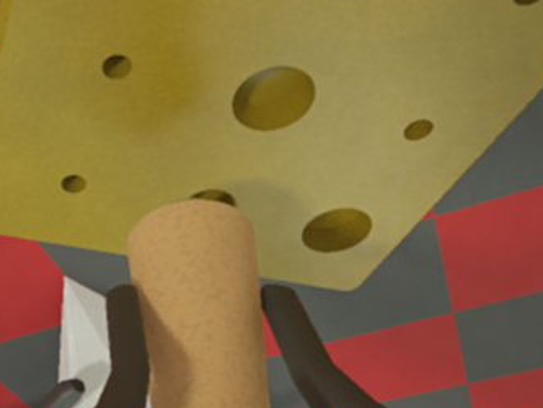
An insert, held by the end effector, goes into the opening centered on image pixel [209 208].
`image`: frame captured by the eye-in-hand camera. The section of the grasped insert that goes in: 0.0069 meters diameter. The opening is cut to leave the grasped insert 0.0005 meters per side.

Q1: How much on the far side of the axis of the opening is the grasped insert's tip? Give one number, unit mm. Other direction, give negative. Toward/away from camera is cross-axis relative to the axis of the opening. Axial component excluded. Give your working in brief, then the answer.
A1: Tip at [186, 214], opening at [209, 208]
Gap along the axis ≈ 10.2 mm
Pushed straight in, it lands at [180, 162]
Its miss has a component of 50.2 px towards the camera
Scale that way ≈ 4.61 px/mm
Offset = 50.2 / 4.61 = 10.9 mm
So: -10.9
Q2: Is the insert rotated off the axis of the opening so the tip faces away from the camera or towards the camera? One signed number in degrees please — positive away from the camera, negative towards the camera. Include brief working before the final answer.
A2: If it were straight, the insert would be seen about 48° from end-on
It's seen about 48° from end-on
Its rear end leans 48 - 48 = 0°
So: 0
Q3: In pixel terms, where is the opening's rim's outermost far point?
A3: [211, 224]
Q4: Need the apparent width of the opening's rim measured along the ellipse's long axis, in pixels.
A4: 51 px
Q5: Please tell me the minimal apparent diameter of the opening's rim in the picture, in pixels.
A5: 33 px
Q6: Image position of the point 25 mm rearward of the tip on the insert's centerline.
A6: [205, 369]
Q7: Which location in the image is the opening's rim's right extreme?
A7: [234, 204]
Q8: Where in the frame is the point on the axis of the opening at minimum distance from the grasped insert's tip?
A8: [216, 259]
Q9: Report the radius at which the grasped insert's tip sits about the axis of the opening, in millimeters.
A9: 11.4 mm
